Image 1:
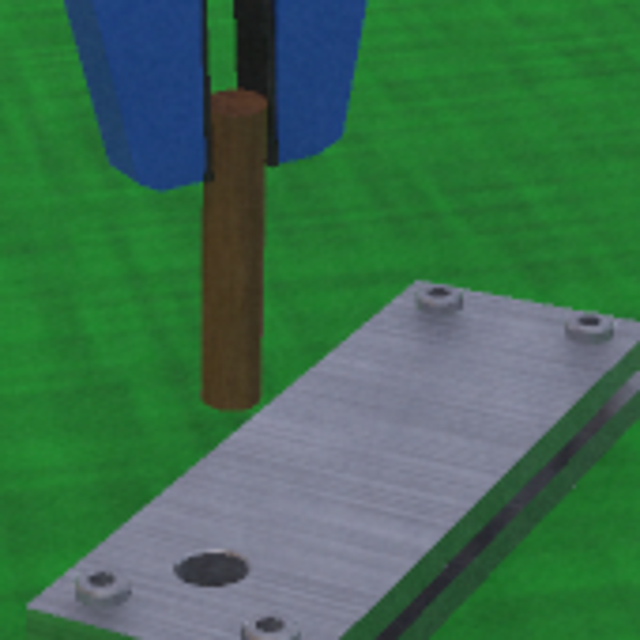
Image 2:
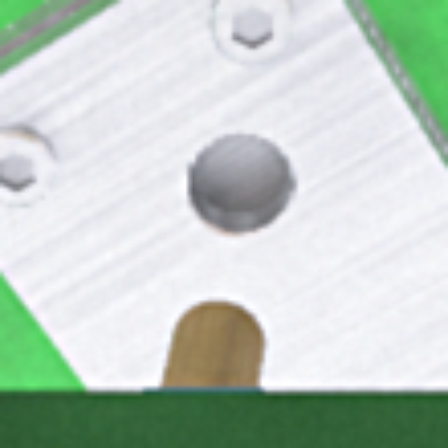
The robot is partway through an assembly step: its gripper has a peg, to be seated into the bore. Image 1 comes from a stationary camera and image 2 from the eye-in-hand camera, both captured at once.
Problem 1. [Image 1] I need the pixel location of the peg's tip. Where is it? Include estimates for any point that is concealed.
(230, 395)

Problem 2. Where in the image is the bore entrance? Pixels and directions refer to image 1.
(212, 567)

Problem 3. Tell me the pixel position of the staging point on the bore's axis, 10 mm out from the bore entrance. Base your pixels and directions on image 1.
(208, 477)

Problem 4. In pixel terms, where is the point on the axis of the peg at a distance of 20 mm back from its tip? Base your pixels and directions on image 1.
(233, 210)

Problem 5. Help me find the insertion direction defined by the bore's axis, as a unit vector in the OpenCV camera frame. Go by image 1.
[0.08, 0.93, 0.36]

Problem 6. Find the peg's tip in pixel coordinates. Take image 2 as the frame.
(218, 342)

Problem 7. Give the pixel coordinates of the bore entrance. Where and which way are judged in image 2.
(240, 186)

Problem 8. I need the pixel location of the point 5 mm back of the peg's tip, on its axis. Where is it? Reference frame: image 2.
(210, 380)

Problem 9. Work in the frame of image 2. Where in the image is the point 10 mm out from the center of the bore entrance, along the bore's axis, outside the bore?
(242, 250)

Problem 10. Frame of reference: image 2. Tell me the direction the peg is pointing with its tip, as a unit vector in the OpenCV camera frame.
[0.10, -0.54, 0.84]

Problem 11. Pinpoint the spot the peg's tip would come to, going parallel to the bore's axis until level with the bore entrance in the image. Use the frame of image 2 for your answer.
(217, 214)

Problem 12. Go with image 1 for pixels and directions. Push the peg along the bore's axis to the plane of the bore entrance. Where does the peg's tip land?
(237, 569)

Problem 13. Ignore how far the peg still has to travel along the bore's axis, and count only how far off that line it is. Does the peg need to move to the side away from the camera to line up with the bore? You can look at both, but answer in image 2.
No

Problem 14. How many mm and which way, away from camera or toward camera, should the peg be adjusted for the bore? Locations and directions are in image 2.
2 mm toward the camera.

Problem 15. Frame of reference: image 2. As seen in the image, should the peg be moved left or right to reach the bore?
Right

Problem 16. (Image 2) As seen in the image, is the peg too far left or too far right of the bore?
Too far left

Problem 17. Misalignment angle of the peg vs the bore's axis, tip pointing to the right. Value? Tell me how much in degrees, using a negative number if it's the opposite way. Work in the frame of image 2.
6

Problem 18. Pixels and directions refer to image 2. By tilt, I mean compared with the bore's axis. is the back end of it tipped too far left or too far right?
left

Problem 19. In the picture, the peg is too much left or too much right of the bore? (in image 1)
Too much right

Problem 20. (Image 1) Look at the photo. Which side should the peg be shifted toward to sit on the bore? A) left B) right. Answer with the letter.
A
